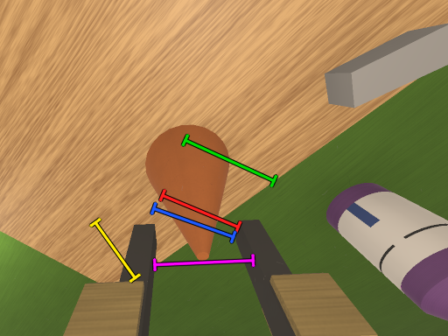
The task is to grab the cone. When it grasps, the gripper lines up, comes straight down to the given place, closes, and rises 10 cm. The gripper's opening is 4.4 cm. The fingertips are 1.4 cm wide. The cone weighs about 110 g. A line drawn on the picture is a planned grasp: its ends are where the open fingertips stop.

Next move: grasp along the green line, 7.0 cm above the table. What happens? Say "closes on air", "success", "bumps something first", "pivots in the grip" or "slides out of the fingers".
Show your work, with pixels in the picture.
Open fingertips: (185, 140) and (273, 180)
Way in: clear.
Between the pads: nothing. They close 2.0 cm to the side of it.
Answer: closes on air
